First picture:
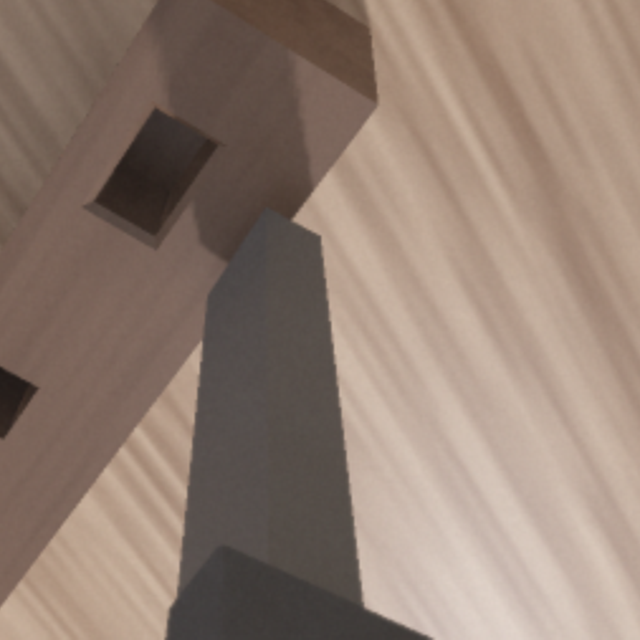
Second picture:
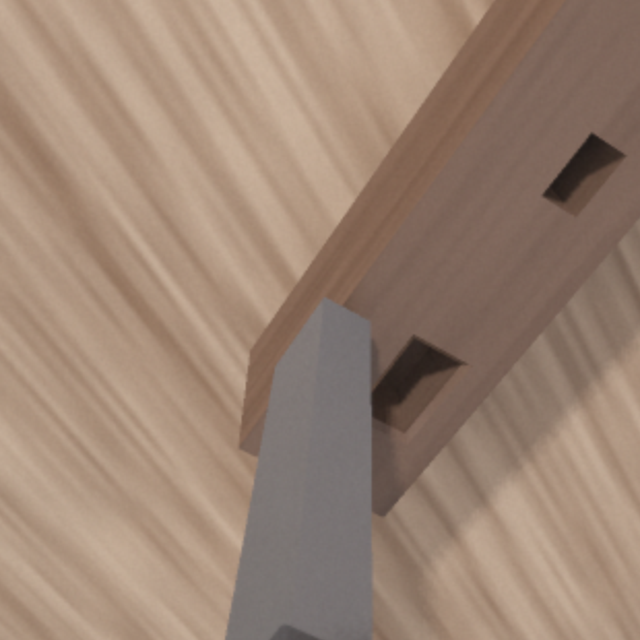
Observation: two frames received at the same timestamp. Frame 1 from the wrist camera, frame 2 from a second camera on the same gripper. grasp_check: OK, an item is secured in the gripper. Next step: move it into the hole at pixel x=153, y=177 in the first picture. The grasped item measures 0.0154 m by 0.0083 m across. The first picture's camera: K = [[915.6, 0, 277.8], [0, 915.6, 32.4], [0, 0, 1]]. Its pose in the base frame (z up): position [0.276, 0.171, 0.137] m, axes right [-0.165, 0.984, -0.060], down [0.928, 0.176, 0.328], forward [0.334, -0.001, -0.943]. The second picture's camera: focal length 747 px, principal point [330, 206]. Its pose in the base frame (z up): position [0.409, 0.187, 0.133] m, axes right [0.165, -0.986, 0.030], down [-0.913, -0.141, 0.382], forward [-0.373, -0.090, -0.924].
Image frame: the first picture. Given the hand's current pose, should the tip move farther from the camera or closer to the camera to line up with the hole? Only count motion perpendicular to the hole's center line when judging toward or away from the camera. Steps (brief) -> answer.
The first picture: tip at [263, 262], hole at [153, 177]
The second picture: tip at [322, 341], hole at [410, 391]
Let g be the gap along the axis, d the offset away from the first picture's camera, and s the offset to the right in the first picture
s ≈ 16.9 mm
In the first picture it looks 5.3 mm out along the axis: 0.5 g + 0.86 d - 0.12 s = 5.3
In the second picture it looks -10.2 mm out along the axis: 0.6 g - 0.72 d - 0.35 s = -10.2
Solving: g = 1.8 mm, d = 7.5 mm
So: closer
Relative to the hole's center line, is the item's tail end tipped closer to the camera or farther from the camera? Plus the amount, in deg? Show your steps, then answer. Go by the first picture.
Tip at [263, 262]
30 mm back along its center line: [263, 420]
If it were straight, that would be at [241, 427]
The difference has a component of 11.4 px closer to the camera
At about 7.84 px/mm, that's 11.4 / 7.84 = 1.5 mm
Its tail end leans asin(1.5 / 30) = 3° that way, so its tip points farther from the camera
So: closer, 3°
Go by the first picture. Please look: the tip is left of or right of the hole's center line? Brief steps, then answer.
Tip at [263, 262], hole at [153, 177]
Gap along the axis ≈ 1.8 mm
Pushed straight in, it lands at [264, 254]
Its miss has a component of 126.6 px right
Scale that way ≈ 7.47 px/mm
Offset = 126.6 / 7.47 = 16.9 mm
So: right
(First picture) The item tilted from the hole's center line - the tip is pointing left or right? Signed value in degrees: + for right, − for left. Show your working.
Tip at [263, 262]
30 mm back along its center line: [263, 420]
If it were straight, that would be at [241, 427]
The difference has a component of 19.1 px right
At about 9.74 px/mm, that's 19.1 / 9.74 = 2.0 mm
Its tail end leans asin(2.0 / 30) = 4° that way, so its tip points left
So: -4
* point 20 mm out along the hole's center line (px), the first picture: [119, 263]
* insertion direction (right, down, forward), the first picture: [0.06, -0.33, 0.94]
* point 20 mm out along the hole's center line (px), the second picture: [428, 476]
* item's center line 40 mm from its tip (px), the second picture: [302, 549]
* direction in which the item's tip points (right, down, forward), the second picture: [0.05, -0.41, 0.91]
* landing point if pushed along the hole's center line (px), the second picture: [322, 335]
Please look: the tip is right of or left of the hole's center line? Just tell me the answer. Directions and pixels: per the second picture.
left
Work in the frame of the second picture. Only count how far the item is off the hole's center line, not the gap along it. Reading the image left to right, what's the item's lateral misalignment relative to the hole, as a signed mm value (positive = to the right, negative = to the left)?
-13.1 mm
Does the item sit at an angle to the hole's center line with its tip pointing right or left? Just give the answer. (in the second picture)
right
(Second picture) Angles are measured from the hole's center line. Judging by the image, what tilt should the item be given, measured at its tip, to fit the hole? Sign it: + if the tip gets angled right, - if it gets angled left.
-5°
